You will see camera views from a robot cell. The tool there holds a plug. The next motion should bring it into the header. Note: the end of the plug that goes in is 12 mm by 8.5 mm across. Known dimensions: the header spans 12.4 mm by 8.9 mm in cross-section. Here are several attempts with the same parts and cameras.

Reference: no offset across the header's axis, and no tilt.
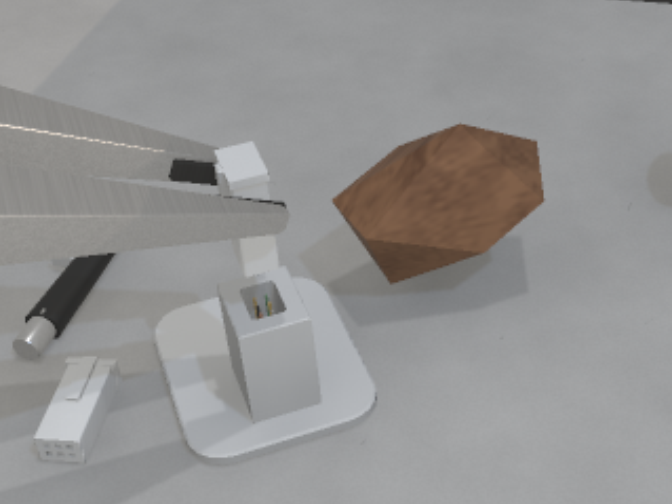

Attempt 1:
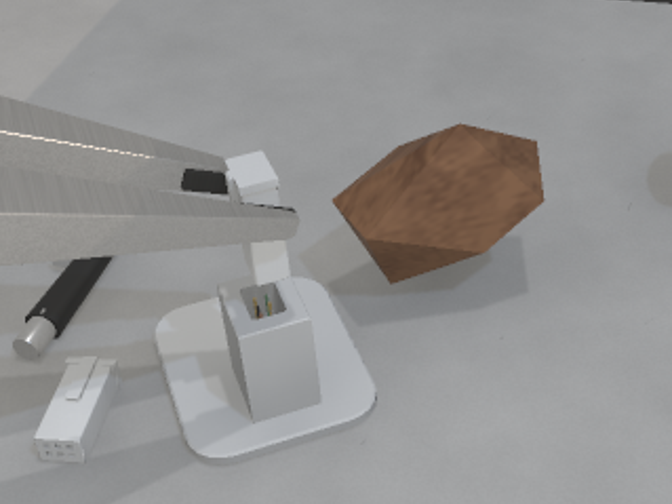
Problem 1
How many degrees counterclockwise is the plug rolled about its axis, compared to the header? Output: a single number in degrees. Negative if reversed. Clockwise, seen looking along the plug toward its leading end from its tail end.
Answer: 0.2
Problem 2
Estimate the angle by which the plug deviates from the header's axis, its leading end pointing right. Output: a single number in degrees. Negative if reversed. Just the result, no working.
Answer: 0.9
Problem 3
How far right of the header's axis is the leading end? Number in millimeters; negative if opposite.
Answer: 2
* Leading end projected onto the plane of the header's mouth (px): [272, 298]
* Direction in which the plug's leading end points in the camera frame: [0.07, 0.80, 0.60]
